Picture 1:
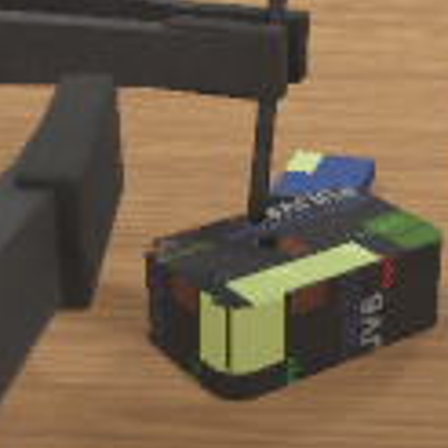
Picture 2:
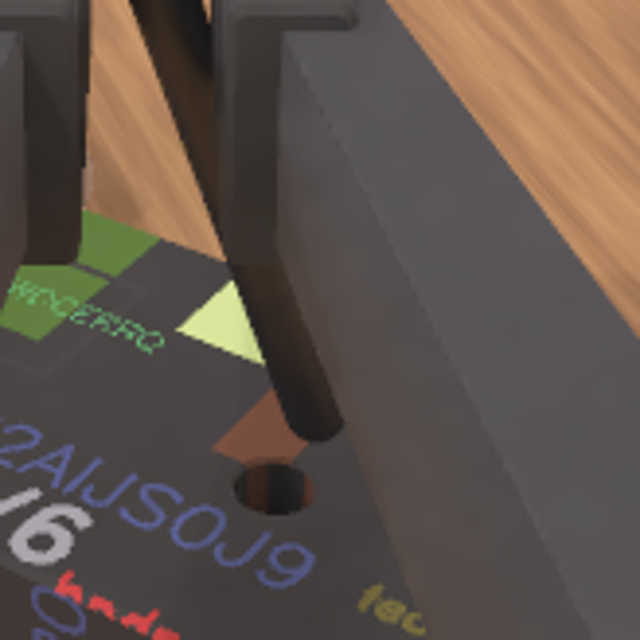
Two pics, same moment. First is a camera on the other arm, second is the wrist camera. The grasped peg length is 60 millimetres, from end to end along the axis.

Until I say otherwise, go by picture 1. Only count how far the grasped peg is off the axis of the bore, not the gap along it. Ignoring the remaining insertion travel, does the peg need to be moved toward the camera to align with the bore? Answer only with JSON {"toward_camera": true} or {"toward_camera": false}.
{"toward_camera": false}
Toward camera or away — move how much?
2.4 mm away from the camera.
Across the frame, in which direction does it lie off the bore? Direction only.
left
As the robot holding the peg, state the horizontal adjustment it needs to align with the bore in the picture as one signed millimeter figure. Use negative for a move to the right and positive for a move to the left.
-2.6 mm
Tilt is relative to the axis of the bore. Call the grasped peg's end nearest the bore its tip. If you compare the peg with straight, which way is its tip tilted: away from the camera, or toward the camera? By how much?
Toward the camera, 17 degrees
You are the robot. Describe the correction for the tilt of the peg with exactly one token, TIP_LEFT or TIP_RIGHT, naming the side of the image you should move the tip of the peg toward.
TIP_RIGHT
